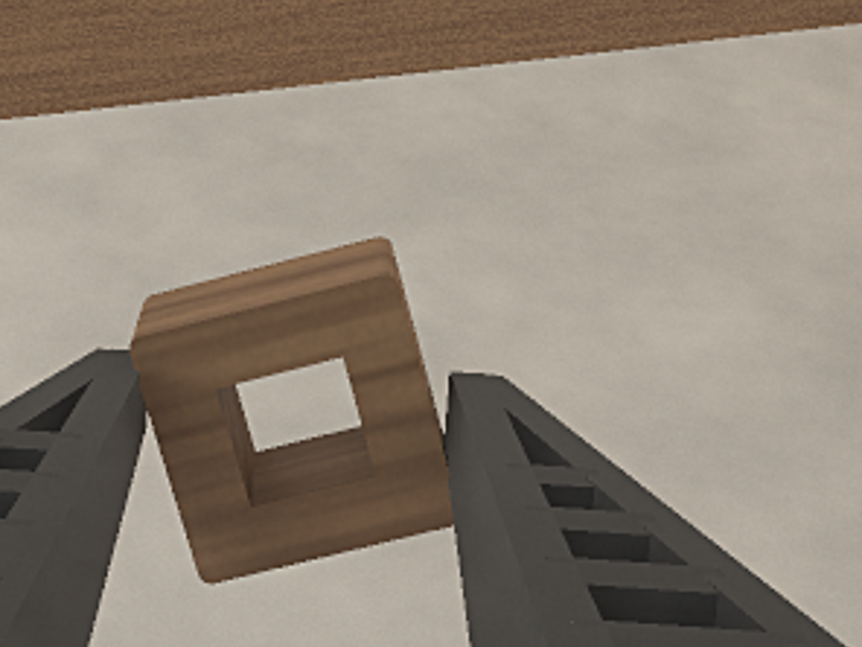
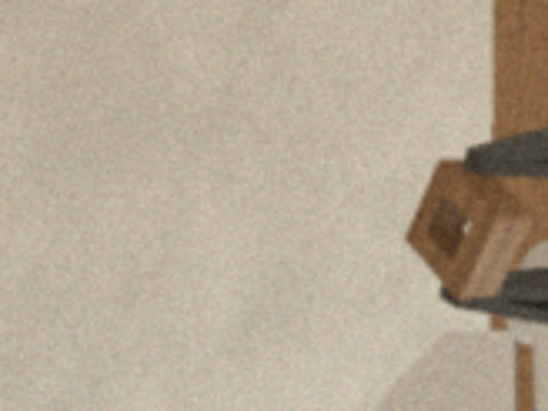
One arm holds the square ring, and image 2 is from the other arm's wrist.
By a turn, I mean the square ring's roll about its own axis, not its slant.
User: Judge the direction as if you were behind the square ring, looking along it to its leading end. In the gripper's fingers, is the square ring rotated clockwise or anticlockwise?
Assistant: anticlockwise

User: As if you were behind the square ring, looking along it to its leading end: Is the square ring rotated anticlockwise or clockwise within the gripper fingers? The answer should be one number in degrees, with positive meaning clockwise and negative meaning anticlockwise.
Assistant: -19
